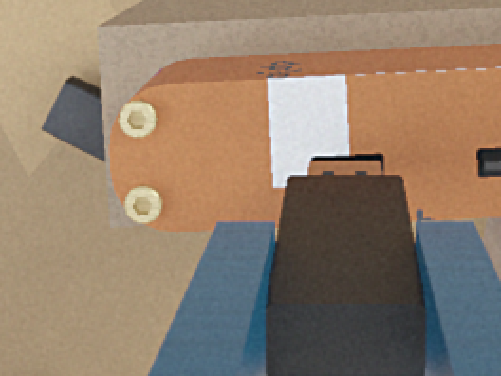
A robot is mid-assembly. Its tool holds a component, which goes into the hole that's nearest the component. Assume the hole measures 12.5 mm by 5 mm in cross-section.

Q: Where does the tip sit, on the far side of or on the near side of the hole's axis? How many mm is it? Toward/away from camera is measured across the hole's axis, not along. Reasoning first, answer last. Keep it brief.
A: Tip at (344, 174), hole at (347, 169)
Gap along the axis ≈ 4.5 mm
Pushed straight in, it lands at (344, 165)
Its miss has a component of 3.5 px to the near side
Scale that way ≈ 5.78 px/mm
Offset = 3.5 / 5.78 = 0.6 mm
Answer: 0.6 mm to the near side
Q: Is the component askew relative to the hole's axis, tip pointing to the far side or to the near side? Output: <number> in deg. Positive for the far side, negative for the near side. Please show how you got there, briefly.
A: If it were straight, the component would be seen about 18° from end-on
It's seen about 20° from end-on
Its back end leans 20 - 18 = 2° to the far side, so its tip points to the near side
Answer: -2
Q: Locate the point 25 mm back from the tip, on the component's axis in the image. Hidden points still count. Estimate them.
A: (345, 238)
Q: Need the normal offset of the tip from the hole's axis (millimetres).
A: 0.8
